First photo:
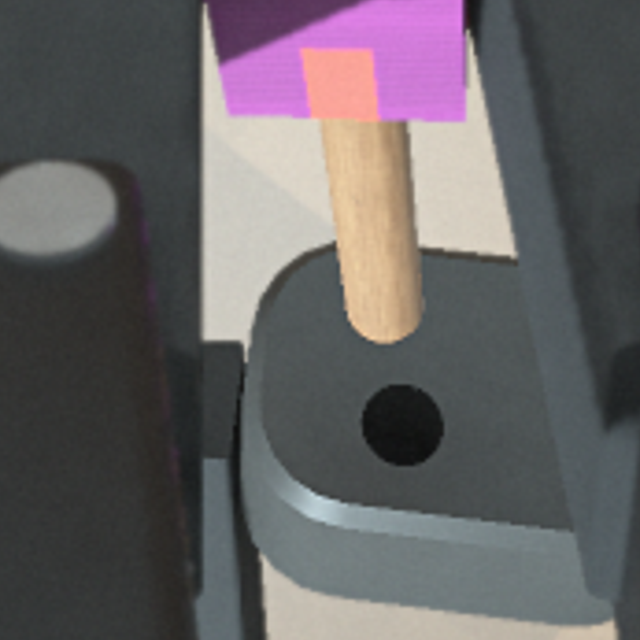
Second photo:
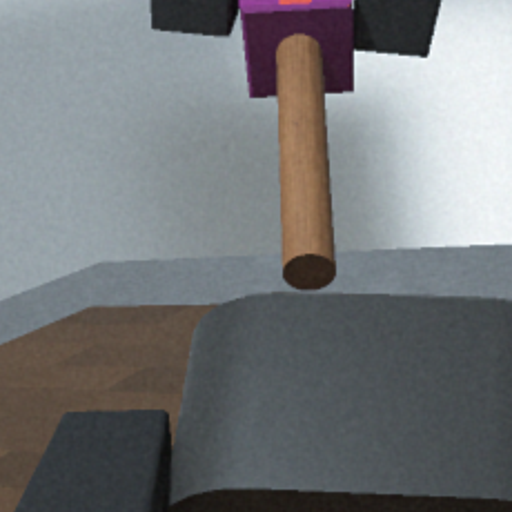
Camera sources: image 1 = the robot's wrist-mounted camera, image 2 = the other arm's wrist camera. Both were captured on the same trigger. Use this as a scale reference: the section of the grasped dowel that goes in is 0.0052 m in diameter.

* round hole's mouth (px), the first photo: (402, 424)
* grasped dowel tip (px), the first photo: (384, 305)
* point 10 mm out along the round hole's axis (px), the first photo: (413, 374)
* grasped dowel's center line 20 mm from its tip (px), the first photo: (367, 153)
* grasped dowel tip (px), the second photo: (309, 272)
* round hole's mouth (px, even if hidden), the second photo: (321, 334)
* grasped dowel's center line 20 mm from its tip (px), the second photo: (302, 134)
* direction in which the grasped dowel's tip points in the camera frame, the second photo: [0.03, 0.80, -0.59]
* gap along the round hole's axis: 10 mm
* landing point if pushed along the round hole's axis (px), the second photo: (299, 361)
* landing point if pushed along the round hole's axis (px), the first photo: (375, 361)
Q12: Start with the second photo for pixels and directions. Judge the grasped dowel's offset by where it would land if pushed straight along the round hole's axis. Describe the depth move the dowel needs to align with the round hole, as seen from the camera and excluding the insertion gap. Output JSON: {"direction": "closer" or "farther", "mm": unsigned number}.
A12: {"direction": "closer", "mm": 5}
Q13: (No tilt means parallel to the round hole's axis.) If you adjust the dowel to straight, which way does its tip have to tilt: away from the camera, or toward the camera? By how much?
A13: Away from the camera, 4 degrees
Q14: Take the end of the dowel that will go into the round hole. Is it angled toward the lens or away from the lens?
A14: Toward the lens
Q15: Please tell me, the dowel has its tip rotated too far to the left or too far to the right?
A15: Too far to the right.
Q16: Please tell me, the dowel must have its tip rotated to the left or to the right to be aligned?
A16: To the left.
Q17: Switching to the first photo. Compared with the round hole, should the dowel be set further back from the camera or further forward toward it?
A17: Further forward
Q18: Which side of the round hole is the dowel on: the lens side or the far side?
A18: the far side
